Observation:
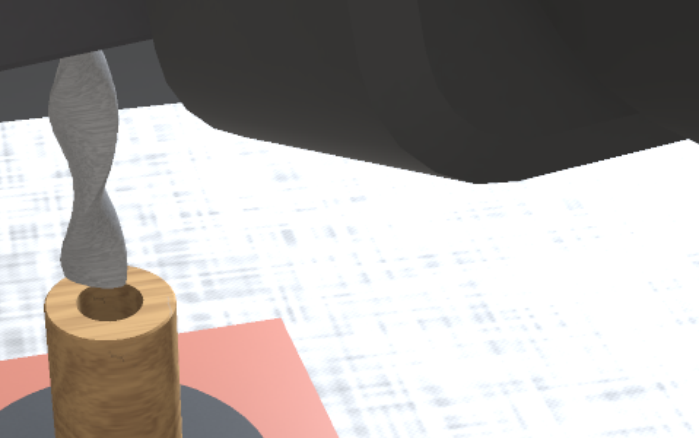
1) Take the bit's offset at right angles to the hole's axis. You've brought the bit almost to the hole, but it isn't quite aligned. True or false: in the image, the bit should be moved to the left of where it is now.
False
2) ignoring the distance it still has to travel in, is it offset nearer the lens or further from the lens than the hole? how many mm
nearer the lens, 3.6 mm
